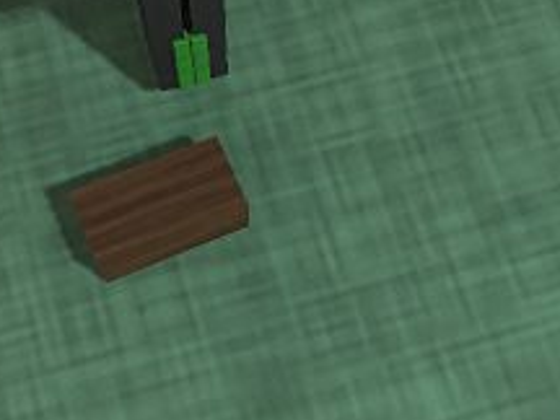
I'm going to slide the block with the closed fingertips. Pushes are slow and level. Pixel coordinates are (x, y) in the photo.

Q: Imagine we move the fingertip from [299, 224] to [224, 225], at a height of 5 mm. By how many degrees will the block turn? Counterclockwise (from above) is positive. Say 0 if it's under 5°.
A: 0
